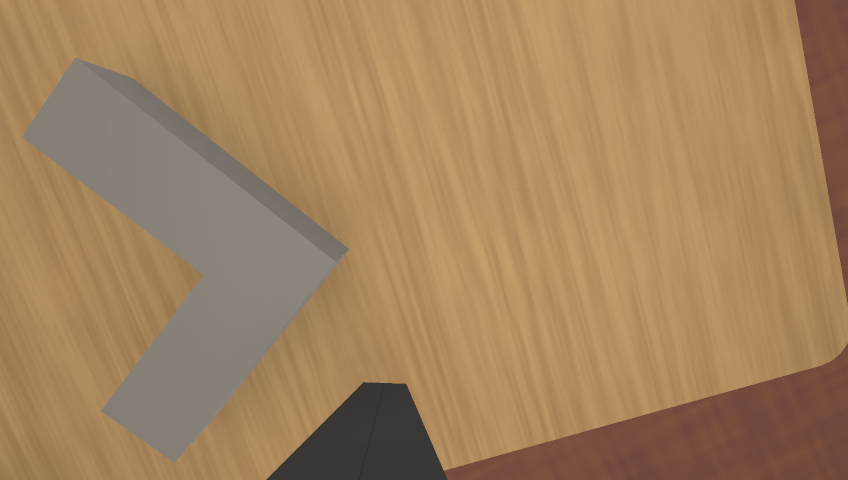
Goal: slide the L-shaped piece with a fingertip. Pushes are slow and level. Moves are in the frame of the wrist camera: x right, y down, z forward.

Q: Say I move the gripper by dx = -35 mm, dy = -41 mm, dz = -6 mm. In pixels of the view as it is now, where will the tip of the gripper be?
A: (268, 260)

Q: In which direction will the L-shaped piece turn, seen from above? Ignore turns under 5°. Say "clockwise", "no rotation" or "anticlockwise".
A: anticlockwise
